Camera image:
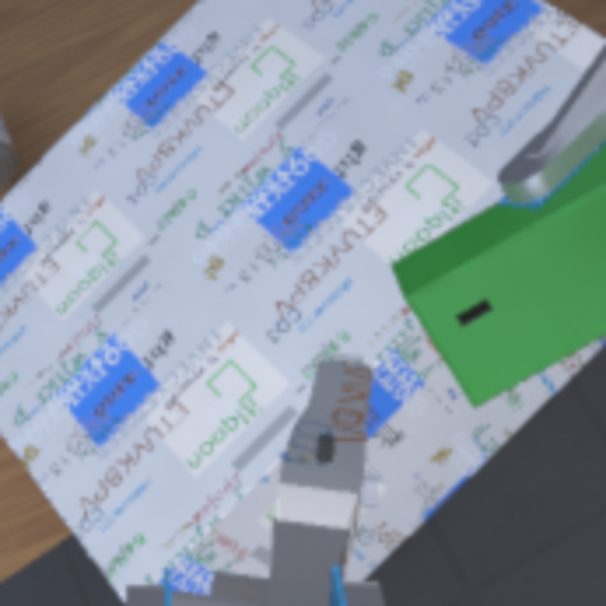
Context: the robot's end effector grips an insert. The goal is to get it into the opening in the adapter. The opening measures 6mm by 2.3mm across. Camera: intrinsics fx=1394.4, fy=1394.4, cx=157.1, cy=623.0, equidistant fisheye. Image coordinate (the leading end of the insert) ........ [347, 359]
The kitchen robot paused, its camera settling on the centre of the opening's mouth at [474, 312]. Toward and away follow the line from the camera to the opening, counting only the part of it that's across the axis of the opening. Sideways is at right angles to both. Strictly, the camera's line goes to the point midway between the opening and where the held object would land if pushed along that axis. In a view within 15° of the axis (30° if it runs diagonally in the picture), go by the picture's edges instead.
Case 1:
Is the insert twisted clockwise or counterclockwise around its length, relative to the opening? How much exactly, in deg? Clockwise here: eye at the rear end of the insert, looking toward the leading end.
Can't tell exactly from this view: somewhere between 44 degrees clockwise and 16 degrees clockwise. A closer look or another angle would help.
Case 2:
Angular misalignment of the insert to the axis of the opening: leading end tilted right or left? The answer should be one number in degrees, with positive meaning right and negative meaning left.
9
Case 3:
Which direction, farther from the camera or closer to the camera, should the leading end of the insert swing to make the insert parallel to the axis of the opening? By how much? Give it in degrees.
9 degrees closer
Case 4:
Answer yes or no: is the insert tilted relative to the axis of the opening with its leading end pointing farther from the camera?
Yes
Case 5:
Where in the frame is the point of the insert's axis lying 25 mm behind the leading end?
[335, 423]
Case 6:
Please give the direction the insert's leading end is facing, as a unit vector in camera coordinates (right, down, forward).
[0.20, -0.55, 0.81]
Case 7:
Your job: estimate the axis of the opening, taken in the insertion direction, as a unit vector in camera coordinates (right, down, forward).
[-0.02, -0.62, 0.79]
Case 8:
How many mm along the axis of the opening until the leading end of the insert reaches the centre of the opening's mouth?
7.9 mm
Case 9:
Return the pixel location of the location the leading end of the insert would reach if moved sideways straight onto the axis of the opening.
[484, 333]
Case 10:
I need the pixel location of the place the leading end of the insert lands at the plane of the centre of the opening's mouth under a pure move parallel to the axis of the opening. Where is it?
[341, 338]
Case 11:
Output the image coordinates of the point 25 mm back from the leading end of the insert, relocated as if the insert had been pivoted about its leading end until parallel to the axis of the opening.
[369, 435]
